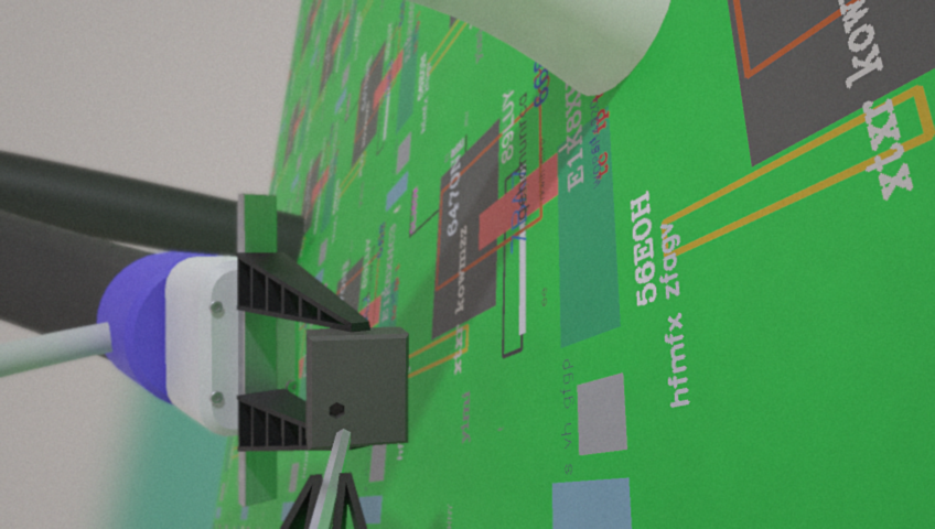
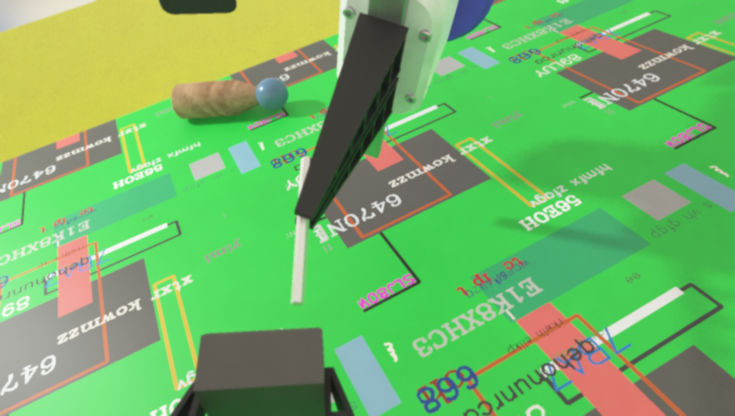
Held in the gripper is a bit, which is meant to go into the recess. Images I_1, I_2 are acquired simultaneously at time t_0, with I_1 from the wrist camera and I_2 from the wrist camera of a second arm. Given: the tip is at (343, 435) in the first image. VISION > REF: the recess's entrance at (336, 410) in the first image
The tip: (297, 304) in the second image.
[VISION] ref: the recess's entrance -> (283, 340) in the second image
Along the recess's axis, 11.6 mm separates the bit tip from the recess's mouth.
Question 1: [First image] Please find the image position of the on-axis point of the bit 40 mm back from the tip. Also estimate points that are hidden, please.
(325, 508)

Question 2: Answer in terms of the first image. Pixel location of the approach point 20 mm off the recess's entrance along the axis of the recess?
(342, 431)

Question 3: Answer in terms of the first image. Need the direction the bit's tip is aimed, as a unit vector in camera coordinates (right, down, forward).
[-0.09, -0.11, 0.99]

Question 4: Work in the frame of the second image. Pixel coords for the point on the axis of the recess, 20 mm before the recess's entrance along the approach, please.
(285, 279)

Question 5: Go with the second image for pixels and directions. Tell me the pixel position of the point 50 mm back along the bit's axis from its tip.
(306, 165)

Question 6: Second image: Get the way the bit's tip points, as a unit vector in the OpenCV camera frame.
[0.01, 0.87, -0.50]

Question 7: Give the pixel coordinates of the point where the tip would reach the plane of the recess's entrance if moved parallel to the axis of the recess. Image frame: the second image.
(297, 341)

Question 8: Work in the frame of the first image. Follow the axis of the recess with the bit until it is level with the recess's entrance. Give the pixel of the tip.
(340, 423)

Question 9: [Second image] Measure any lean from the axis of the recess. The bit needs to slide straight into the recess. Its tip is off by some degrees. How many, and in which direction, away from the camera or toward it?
10 degrees, away from the camera.

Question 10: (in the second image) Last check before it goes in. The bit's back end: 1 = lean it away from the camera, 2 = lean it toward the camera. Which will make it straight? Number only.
1

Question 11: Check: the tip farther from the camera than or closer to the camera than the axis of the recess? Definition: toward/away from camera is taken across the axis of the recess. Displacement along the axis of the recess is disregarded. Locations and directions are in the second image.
Farther

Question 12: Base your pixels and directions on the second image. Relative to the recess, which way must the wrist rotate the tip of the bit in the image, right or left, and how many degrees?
Right, 3 degrees

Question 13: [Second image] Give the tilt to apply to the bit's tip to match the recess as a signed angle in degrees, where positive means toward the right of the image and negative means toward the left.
+3°
